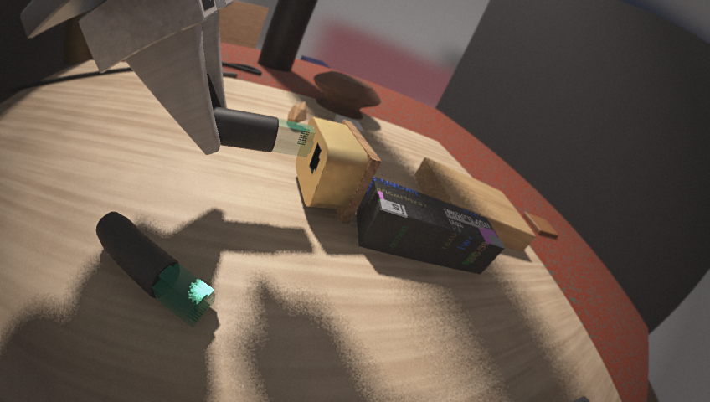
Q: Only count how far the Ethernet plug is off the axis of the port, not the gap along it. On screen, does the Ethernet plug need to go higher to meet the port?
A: No

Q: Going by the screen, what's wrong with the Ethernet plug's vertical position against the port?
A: It's high

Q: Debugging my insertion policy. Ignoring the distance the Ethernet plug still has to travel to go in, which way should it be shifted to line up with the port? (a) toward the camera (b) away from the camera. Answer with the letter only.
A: b

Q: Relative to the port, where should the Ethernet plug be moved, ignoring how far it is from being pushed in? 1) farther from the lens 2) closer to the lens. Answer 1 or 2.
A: 1

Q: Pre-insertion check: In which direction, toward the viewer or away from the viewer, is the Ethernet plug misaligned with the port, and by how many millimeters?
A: Toward the viewer, 6.8 mm
